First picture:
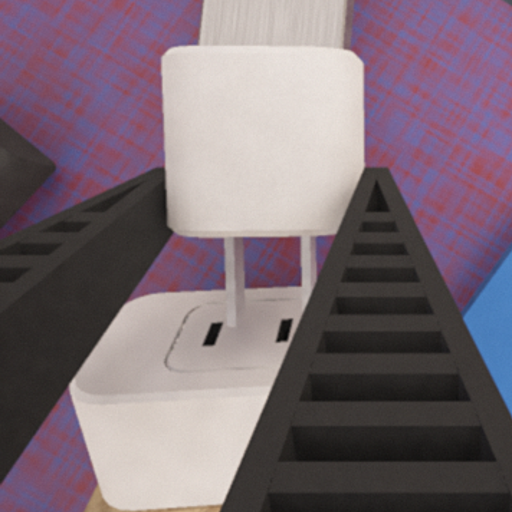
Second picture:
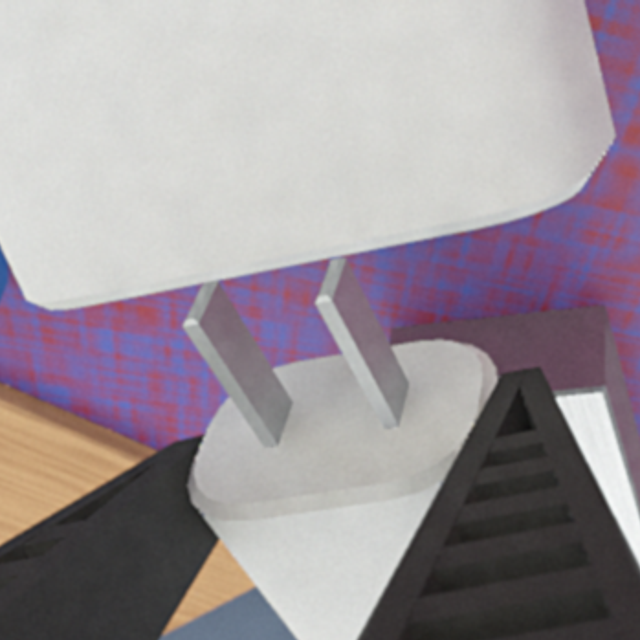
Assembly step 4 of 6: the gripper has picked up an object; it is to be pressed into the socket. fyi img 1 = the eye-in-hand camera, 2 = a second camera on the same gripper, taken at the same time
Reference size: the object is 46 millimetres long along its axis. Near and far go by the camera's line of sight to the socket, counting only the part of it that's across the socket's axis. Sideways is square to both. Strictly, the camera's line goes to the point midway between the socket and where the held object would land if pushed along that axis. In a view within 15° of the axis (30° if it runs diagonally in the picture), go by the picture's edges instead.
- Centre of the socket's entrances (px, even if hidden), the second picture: (314, 225)
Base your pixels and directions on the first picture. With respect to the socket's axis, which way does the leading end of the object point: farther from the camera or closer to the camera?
Closer
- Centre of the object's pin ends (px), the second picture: (263, 288)
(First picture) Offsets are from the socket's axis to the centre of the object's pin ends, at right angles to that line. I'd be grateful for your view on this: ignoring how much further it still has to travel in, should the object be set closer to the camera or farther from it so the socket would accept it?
farther
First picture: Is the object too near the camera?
Yes
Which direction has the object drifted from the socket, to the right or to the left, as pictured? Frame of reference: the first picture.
It has drifted to the right.
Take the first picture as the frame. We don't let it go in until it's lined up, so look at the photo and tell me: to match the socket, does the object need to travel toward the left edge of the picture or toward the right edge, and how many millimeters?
Toward the left edge, 4.4 mm
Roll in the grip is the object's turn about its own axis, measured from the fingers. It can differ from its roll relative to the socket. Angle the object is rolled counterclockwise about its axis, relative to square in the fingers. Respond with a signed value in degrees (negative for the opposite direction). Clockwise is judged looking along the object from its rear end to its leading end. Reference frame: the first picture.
+4
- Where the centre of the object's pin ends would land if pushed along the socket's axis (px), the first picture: (276, 340)
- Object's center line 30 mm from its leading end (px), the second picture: (389, 503)
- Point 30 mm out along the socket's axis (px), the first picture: (224, 181)
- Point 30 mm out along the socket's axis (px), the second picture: (416, 510)
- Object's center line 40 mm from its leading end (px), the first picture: (267, 92)
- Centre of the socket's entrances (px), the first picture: (248, 332)
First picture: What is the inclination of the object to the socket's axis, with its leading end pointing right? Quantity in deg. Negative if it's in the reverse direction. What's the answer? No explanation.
-7
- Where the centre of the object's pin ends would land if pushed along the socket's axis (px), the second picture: (246, 245)
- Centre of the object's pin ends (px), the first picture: (273, 321)
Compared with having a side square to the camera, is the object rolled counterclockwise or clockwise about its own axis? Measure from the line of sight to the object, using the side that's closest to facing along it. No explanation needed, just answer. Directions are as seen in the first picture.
Clockwise
